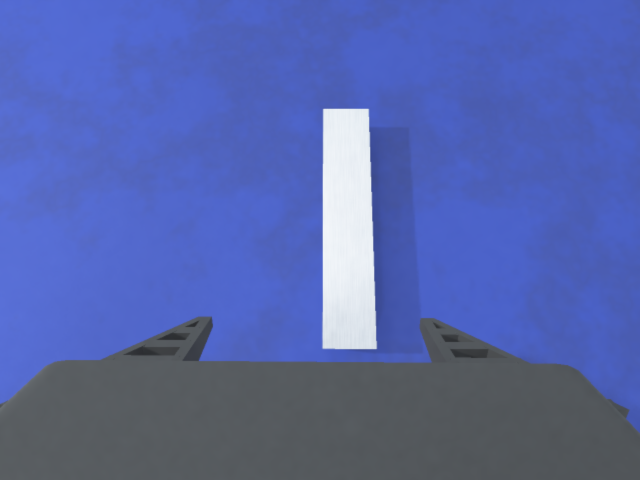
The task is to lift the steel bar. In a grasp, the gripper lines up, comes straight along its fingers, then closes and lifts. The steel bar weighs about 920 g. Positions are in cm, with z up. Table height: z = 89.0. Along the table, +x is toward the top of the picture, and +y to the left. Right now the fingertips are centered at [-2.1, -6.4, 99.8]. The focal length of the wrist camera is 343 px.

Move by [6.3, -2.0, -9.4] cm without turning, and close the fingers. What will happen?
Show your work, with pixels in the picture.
Open fingertips: [291, 227] and [404, 228]
Their height above the table: 1.5 cm
Way in: clear.
The fingers overlap it by 1.1 cm from their tips.
Width at the pads: 3.1 cm
Once gripped, the pads press on it head-on.
Weight: about 920 g
Center of mass: [346, 223]
The pads can hold that.
Answer: It's held firmly, and lifts cleanly.

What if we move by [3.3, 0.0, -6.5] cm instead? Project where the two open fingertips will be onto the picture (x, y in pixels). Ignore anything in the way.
[252, 263] and [384, 264]

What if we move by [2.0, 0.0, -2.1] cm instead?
[230, 276] and [403, 277]
